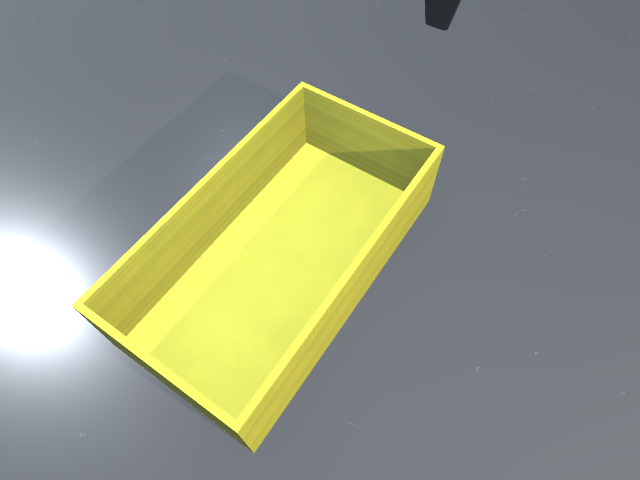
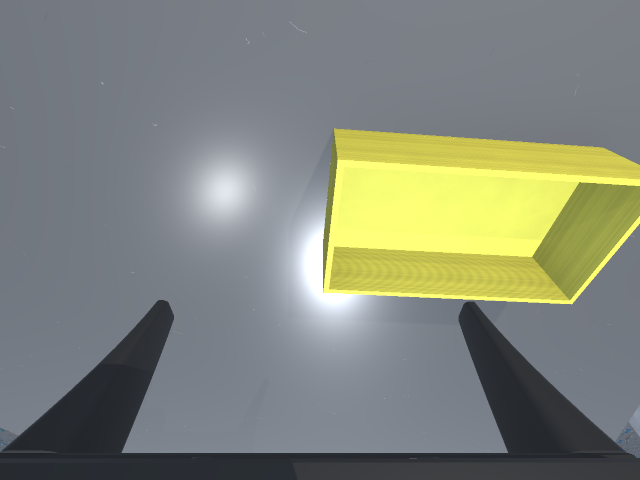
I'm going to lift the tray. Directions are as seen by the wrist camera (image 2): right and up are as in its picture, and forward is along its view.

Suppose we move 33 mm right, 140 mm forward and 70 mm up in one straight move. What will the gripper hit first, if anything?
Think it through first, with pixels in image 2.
Path of the gripper's tip: (316, 309) to (361, 177)
Height above the table: 154 mm to 0 mm
After 147 mm, the body of the gripper hits the tray at (336, 227).
Answer: The tray
